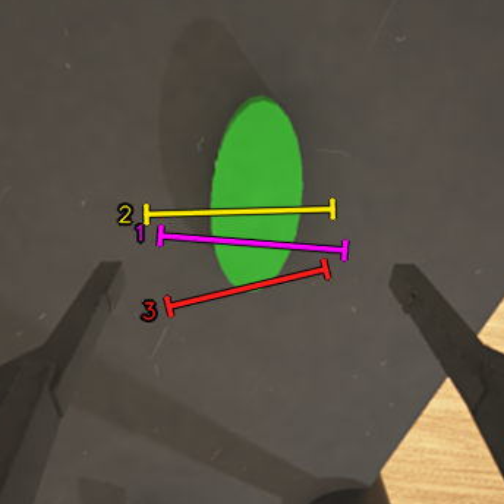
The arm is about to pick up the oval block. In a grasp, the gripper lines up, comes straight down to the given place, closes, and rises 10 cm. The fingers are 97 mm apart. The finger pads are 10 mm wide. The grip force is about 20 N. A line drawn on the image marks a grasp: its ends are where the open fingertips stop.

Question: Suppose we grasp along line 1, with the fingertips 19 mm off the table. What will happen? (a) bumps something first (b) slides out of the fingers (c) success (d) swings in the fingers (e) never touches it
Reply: e
